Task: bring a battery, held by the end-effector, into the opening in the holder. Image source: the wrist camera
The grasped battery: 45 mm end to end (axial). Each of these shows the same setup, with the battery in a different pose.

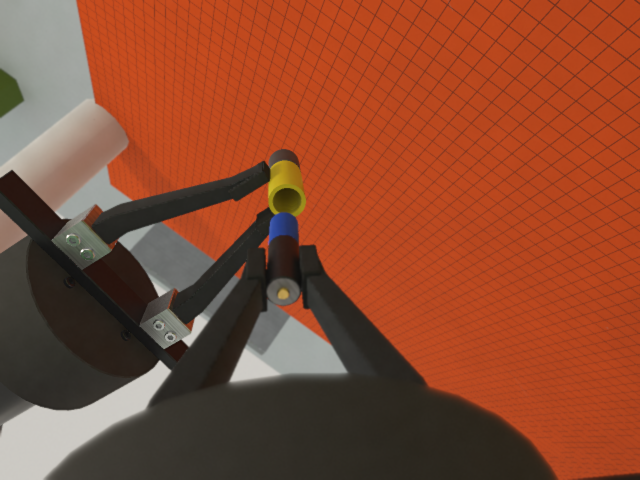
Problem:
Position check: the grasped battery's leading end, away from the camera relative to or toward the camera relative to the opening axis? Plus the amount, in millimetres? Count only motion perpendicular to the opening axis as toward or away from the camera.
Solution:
Away, 4.9 mm
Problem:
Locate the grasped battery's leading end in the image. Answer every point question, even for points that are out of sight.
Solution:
(284, 224)
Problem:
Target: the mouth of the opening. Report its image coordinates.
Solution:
(287, 201)

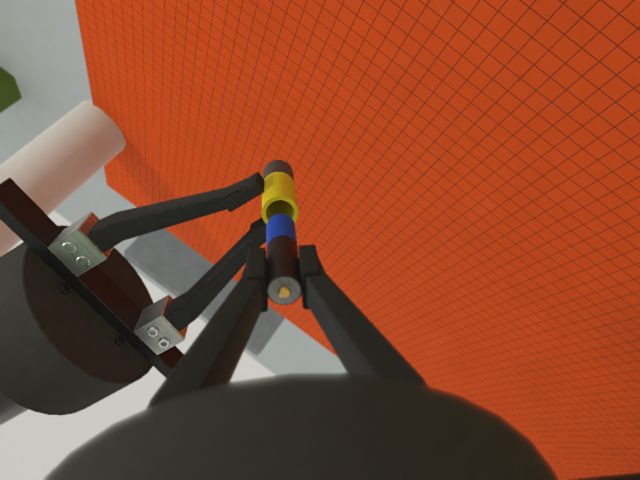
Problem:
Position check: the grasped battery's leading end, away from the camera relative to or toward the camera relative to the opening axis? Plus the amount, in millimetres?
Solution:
0.0 mm
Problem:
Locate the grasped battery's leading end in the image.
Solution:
(280, 226)
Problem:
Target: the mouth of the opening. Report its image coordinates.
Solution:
(280, 213)

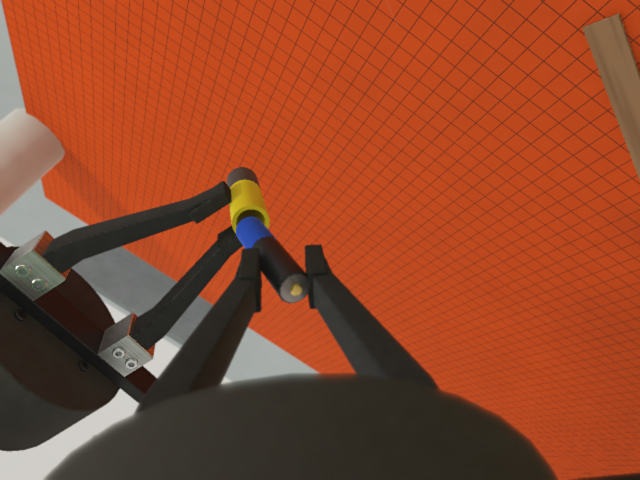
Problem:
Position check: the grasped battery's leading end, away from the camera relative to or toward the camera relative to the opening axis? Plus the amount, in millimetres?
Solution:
Toward, 1.5 mm
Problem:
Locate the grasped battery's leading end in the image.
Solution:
(249, 229)
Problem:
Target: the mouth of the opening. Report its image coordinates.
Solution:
(250, 222)

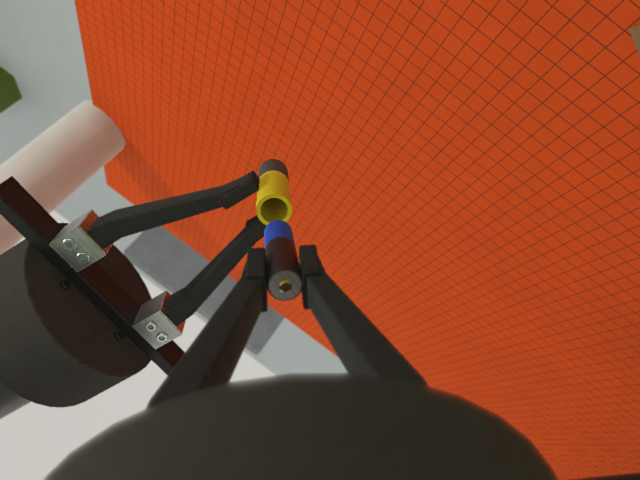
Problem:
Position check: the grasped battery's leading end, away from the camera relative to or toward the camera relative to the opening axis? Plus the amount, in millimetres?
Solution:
Away, 1.2 mm
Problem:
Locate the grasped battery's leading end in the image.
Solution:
(278, 232)
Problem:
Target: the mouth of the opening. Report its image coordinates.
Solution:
(274, 210)
